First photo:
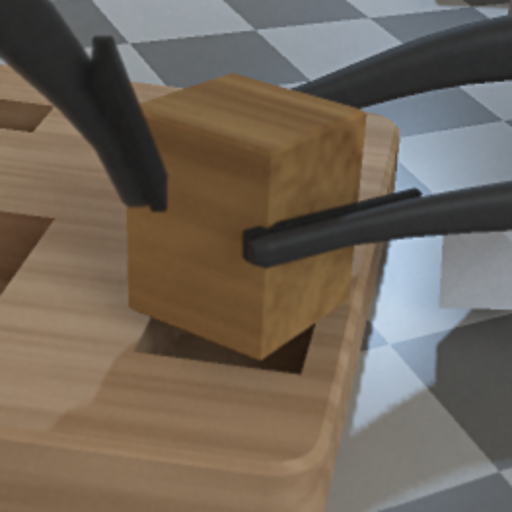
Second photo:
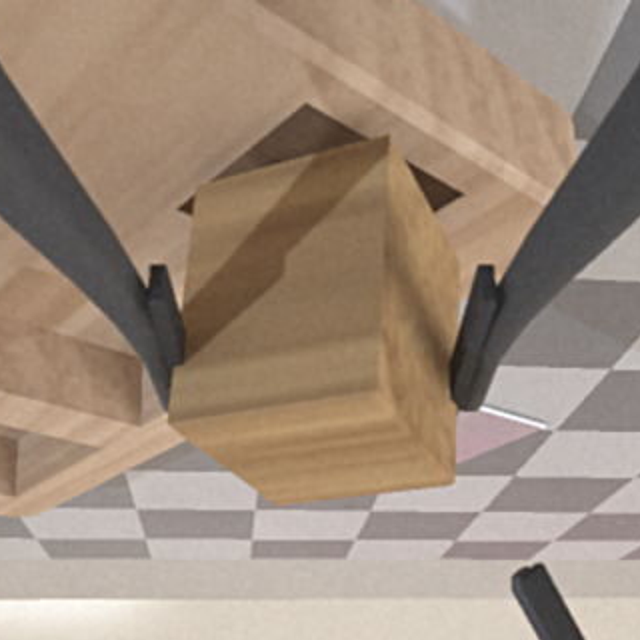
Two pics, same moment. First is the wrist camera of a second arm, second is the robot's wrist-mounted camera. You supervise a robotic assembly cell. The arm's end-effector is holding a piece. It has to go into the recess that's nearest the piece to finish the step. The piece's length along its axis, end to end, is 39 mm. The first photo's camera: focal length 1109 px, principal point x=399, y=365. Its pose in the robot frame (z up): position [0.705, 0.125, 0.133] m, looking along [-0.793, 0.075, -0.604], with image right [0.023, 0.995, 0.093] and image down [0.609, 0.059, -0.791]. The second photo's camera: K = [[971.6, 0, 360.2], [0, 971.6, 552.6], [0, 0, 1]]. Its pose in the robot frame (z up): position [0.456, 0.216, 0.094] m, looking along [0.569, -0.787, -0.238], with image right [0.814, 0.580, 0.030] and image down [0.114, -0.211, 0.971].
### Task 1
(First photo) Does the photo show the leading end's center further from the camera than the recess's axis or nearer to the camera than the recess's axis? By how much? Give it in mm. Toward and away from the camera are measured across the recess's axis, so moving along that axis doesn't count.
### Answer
nearer, 1.9 mm
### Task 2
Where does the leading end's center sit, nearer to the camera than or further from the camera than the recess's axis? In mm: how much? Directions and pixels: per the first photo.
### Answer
nearer, 1.9 mm
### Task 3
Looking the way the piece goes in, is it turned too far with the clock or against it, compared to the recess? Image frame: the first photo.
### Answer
With it
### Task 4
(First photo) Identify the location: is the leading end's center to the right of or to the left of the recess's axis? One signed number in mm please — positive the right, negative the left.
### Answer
+1.1
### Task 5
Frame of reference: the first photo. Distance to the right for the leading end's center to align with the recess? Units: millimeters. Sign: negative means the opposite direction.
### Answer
-1.1
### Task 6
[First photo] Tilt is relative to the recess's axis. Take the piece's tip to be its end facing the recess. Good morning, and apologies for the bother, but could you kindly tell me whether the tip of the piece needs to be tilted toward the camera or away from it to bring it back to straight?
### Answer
Away
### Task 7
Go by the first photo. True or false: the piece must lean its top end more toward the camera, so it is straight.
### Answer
True
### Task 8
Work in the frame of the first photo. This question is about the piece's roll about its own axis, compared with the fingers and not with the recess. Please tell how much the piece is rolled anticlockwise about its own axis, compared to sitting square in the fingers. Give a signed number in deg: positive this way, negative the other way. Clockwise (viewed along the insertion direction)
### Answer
+25
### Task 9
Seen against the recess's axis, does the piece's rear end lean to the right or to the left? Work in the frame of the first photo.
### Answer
right
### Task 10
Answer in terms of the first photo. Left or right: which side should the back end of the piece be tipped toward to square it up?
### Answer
Left
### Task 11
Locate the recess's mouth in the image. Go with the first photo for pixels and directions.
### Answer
x=235, y=315
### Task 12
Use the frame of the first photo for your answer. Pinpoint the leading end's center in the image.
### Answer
x=241, y=306
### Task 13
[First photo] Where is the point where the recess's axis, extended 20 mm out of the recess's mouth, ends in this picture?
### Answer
x=236, y=225
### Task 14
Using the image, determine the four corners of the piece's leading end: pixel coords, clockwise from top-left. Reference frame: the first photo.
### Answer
x=134, y=310, x=226, y=260, x=343, y=302, x=259, y=360
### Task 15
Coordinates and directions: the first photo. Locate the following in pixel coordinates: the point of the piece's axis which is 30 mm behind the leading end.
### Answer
x=247, y=156
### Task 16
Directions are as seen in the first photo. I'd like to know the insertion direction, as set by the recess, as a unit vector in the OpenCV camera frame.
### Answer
[-0.09, 0.79, 0.60]
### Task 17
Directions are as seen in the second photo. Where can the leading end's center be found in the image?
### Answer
x=335, y=221
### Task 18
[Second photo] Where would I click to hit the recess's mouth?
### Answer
x=319, y=202
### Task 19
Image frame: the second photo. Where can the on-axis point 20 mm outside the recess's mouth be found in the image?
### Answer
x=322, y=323
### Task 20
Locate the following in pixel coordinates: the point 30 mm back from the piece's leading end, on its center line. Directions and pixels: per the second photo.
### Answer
x=322, y=402
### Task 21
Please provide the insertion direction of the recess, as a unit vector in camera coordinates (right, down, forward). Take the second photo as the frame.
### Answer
[-0.03, -0.97, 0.24]
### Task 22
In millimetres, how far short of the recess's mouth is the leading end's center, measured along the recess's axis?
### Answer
3.4 mm
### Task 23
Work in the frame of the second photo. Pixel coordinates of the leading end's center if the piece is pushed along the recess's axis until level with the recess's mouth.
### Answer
x=334, y=201
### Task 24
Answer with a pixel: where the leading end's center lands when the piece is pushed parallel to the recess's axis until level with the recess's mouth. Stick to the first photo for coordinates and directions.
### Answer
x=241, y=321
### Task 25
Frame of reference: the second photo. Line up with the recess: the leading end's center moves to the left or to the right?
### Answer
left
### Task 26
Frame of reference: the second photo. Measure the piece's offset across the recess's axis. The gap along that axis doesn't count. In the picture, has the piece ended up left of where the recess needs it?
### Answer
No
